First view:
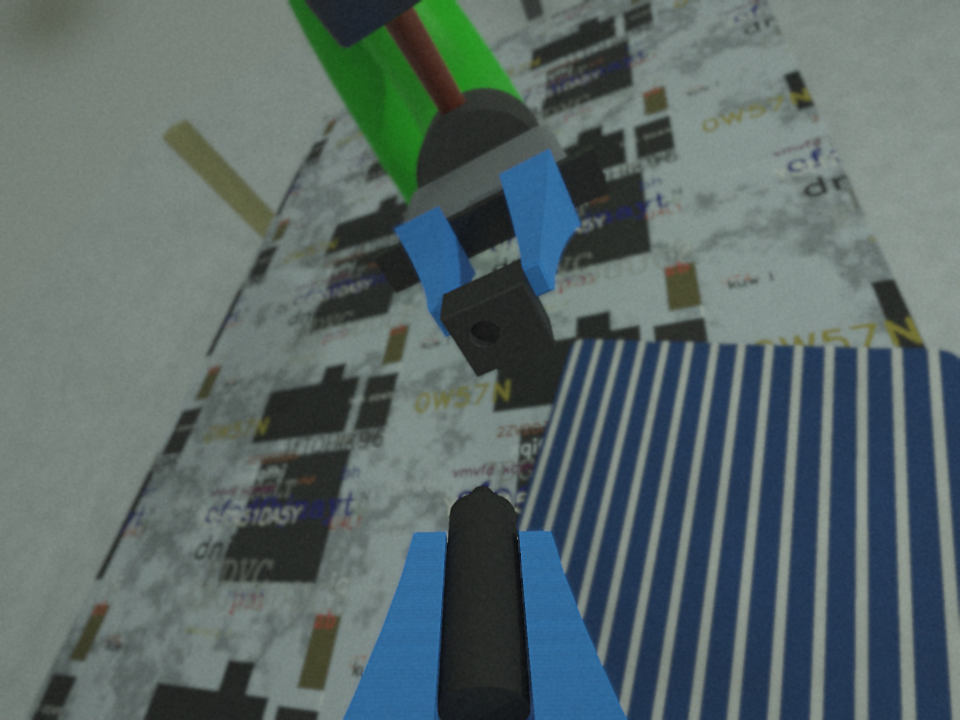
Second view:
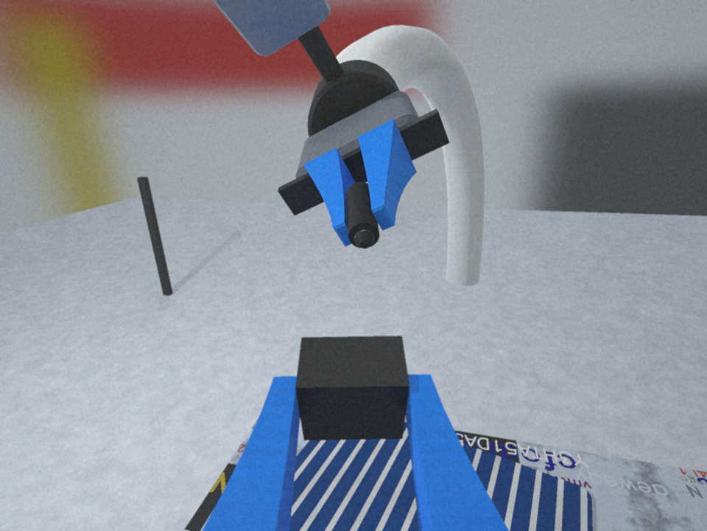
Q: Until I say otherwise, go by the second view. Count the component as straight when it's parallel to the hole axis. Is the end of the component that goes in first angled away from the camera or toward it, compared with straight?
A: away
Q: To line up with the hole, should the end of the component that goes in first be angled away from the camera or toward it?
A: toward
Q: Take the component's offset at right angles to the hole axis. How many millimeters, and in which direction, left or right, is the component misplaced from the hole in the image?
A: 2.0 mm, right
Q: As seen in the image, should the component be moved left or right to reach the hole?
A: Left
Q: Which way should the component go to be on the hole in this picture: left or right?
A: left
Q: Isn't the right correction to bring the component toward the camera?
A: Yes
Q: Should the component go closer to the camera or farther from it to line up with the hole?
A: Closer
